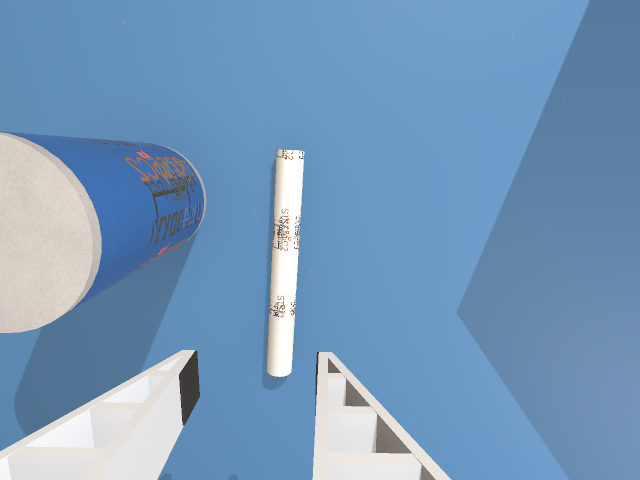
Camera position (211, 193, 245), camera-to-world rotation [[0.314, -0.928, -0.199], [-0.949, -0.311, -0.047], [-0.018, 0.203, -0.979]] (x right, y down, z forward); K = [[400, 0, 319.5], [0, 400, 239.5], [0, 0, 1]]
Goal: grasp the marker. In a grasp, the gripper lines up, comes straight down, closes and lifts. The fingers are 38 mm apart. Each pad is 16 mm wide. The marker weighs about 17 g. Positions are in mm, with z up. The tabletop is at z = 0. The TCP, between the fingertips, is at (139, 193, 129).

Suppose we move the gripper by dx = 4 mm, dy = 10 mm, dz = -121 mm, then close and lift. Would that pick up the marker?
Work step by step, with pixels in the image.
Open fingertips: (246, 259) and (308, 260)
Their height above the table: 8 mm
Way in: clear.
The fingers overlap it by 8 mm from their tips.
Width at the pads: 16 mm
Once gripped, the pads press on it head-on.
Weight: about 17 g
Center of mass: (284, 267), 5 mm horizontally from the middle of where it's gripped
The pads can hold that.
Answer: Yes.

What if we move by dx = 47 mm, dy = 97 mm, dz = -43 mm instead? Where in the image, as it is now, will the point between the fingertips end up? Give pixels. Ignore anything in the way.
(75, 140)

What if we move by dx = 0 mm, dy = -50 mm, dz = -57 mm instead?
(380, 340)

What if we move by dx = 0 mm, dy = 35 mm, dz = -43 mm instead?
(194, 295)

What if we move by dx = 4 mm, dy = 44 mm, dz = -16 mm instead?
(149, 304)

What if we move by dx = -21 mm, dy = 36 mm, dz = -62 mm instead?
(195, 320)

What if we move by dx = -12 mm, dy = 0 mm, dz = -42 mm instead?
(266, 346)

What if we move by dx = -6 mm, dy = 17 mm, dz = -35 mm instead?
(229, 328)
